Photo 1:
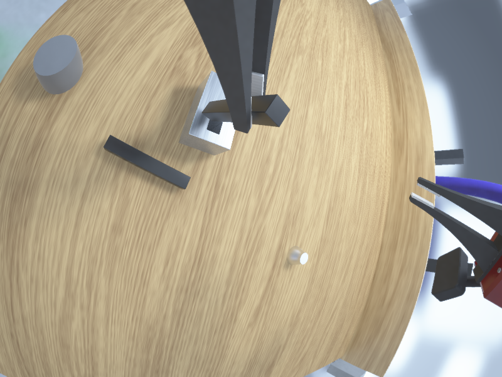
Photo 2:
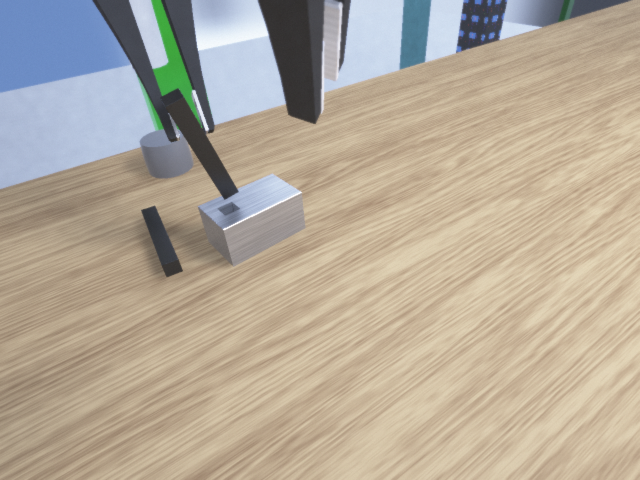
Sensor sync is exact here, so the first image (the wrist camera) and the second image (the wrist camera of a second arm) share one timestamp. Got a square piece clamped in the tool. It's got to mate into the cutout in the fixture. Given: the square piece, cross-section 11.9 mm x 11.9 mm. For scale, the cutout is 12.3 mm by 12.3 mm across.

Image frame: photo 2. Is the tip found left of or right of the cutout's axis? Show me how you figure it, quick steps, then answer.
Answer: Tip at (229, 191), cutout at (228, 208)
Gap along the axis ≈ 7.2 mm
Pushed straight in, it lands at (231, 199)
Its miss has a component of 4.5 px right
Scale that way ≈ 1.4 px/mm
Offset = 4.5 / 1.4 = 3.2 mm
Answer: right
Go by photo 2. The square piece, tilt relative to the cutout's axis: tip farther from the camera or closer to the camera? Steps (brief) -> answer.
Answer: If it were straight, the square piece would be seen about 60° from end-on
It's seen about 48° from end-on
Its back end leans 60 - 48 = 12° closer to the camera, so its tip points farther from the camera
Answer: farther
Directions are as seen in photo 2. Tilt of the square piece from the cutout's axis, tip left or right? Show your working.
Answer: Tip at (229, 191)
50 mm back along its center line: (197, 139)
If it were straight, that would be at (213, 125)
The difference has a component of 18.5 px left
At about 1.61 px/mm, that's 18.5 / 1.61 = 11.5 mm
Its back end leans asin(11.5 / 50) = 13° that way, so its tip points right
Answer: right
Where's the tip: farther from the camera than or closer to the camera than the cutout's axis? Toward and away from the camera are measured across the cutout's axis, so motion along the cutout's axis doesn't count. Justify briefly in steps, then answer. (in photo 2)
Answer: Photo 2: tip at (229, 191), cutout at (228, 208)
Photo 1: tip at (210, 111), cutout at (214, 125)
Let g be the gap along the axis, d the offset away from photo 2's camera, and s the offset to the right in photo 2
s ≈ 3.2 mm
In photo 2 it looks 12.1 mm out along the axis: 0.84 g + 0.54 d = 12.1
In photo 1 it looks -11.8 mm across the axis (down is positive): -0.97 d - 0.25 s = -11.8
Solving: g = 7.1 mm, d = 11.3 mm
Answer: farther
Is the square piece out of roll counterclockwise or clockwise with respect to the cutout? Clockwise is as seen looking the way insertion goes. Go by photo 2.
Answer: clockwise
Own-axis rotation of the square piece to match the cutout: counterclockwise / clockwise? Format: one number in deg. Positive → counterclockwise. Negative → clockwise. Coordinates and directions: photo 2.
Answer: 12
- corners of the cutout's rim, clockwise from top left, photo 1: (210, 116), (222, 122), (219, 134), (206, 129)
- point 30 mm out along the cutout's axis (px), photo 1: (232, 114)
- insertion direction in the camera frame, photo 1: [-0.56, 0.01, 0.83]
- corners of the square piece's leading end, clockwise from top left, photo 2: (219, 190), (233, 182), (239, 192), (224, 200)
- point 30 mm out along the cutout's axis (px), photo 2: (219, 171)
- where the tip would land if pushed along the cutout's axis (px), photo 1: (207, 114)
